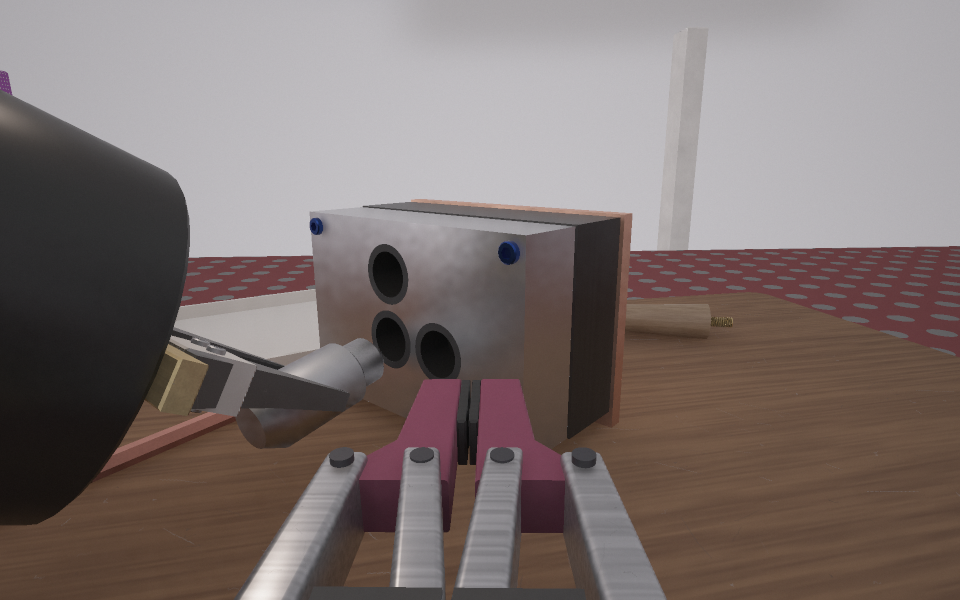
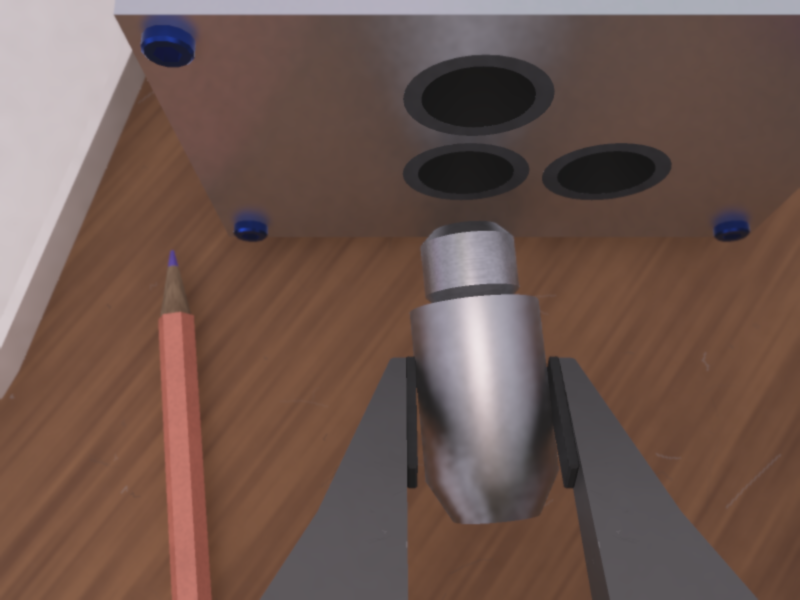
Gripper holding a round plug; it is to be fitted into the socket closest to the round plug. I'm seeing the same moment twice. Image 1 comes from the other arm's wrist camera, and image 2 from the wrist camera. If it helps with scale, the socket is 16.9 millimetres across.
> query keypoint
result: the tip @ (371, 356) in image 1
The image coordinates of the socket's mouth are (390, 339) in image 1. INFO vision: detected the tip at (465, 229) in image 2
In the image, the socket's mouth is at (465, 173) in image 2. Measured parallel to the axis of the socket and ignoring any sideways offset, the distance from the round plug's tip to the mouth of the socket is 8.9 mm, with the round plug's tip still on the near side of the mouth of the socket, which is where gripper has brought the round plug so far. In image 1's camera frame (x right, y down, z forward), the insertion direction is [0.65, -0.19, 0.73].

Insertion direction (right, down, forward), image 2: [0.00, -0.95, 0.30]
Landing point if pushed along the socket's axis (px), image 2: (464, 183)
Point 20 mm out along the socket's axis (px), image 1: (345, 353)
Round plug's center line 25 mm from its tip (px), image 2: (480, 369)
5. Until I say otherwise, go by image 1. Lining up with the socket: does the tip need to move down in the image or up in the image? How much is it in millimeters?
4 mm up
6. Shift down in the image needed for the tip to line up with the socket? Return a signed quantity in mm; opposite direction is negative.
-4
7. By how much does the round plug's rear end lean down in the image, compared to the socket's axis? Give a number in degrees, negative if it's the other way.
+10
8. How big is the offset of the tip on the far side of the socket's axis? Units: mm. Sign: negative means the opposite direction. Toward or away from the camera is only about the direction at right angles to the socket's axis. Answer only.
+2
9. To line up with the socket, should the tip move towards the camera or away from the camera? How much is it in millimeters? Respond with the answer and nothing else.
2 mm towards
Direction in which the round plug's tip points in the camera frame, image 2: [-0.09, -0.98, 0.16]
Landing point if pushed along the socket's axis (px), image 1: (390, 350)
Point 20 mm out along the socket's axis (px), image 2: (468, 280)
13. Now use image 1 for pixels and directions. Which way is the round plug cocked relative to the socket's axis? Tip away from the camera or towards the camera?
Away
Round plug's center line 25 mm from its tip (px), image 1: (317, 388)
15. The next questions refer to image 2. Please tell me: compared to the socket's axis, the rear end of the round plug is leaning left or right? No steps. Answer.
Right
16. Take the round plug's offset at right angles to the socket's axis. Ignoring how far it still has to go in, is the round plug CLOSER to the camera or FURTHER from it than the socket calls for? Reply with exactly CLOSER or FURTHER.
FURTHER
